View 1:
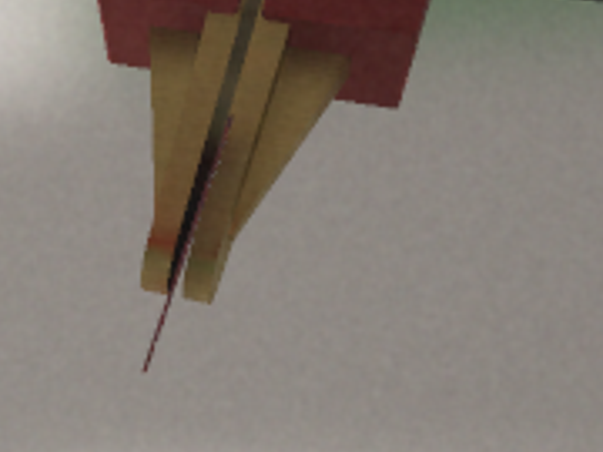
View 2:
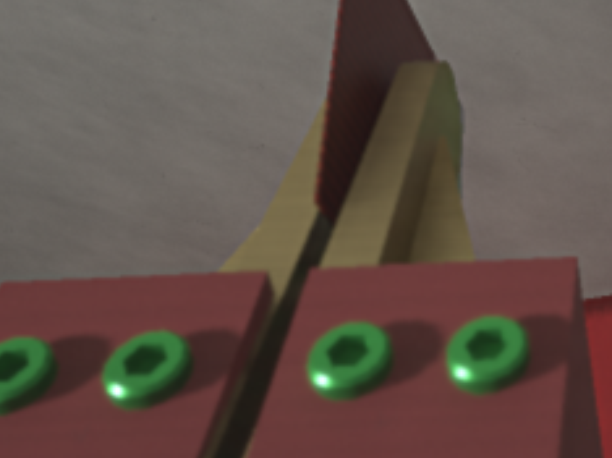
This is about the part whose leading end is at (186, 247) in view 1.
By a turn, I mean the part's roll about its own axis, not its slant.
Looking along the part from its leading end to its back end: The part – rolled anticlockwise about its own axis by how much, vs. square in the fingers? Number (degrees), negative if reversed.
-4.0
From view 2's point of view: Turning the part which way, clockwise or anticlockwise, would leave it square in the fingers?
clockwise
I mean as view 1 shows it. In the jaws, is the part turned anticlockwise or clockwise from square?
clockwise
